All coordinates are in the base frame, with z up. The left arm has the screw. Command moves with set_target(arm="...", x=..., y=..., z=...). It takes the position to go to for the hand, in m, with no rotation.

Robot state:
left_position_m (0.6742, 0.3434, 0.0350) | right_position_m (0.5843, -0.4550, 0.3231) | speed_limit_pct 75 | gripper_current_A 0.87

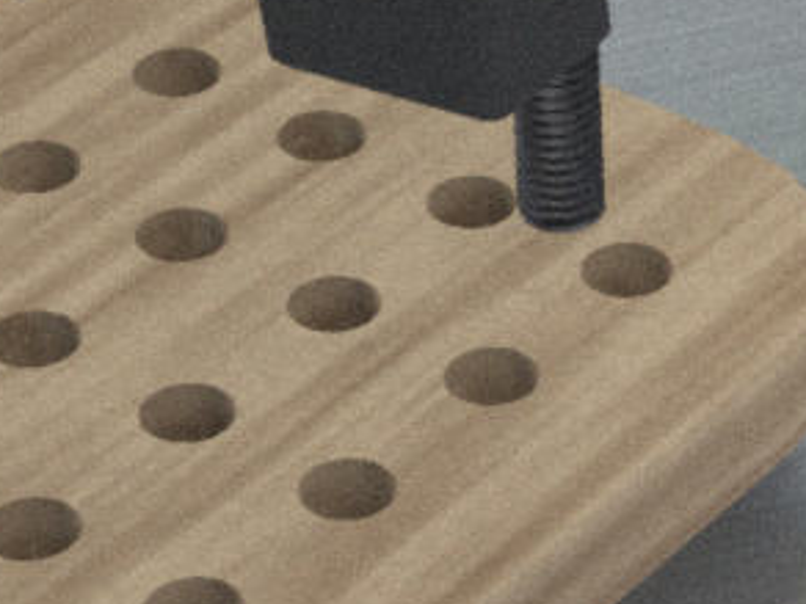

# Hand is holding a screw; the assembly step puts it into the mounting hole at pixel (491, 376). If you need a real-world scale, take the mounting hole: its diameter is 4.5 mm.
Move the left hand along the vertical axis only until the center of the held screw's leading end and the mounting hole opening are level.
set_target(arm="left", x=0.6742, y=0.3434, z=0.0236)
